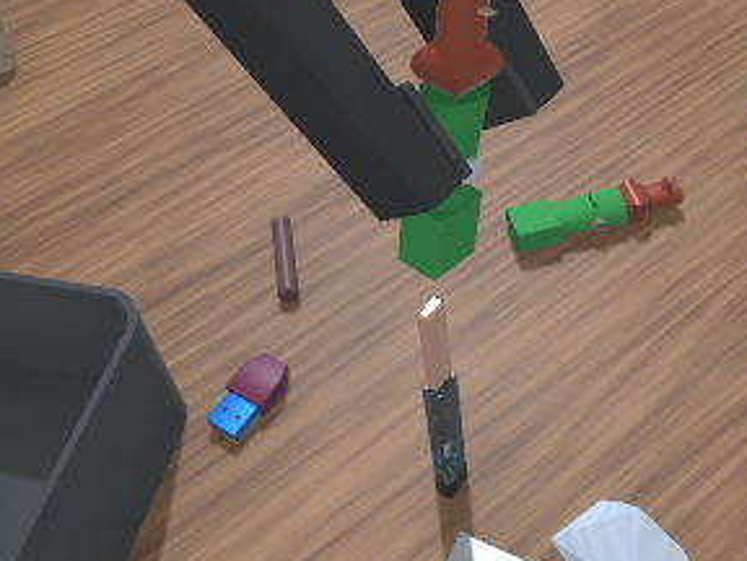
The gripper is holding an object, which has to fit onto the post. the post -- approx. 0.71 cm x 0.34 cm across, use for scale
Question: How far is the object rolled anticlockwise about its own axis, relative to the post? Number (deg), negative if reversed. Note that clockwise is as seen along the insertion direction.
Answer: -3
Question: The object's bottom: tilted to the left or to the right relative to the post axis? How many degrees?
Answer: Left, 10°
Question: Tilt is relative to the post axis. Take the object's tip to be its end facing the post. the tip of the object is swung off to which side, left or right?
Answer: left
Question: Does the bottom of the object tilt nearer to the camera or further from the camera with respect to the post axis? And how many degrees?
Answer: Nearer, 11°
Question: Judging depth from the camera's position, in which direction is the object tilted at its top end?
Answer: Away from the camera's position
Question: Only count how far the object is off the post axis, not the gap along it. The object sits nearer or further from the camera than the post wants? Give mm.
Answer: Nearer, 2.3 mm.
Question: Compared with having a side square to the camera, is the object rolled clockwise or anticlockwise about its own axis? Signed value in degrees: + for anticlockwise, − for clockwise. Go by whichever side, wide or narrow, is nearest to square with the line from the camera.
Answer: -35
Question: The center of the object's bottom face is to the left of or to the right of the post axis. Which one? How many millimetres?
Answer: Right, 2.6 mm
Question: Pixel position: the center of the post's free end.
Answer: (430, 306)
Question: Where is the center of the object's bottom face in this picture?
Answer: (436, 255)
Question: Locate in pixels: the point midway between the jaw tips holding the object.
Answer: (472, 152)
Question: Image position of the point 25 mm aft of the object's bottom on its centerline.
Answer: (446, 159)
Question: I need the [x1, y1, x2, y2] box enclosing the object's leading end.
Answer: [396, 230, 475, 282]
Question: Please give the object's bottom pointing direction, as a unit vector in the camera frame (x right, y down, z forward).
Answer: [-0.07, 0.81, 0.58]
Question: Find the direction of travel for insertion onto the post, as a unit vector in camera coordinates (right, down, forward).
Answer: [0.09, 0.68, 0.73]
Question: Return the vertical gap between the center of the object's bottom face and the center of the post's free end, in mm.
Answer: 21.5 mm
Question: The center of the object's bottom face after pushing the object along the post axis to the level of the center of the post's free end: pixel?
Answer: (442, 313)
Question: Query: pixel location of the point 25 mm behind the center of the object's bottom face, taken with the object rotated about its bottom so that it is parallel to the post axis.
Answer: (427, 175)
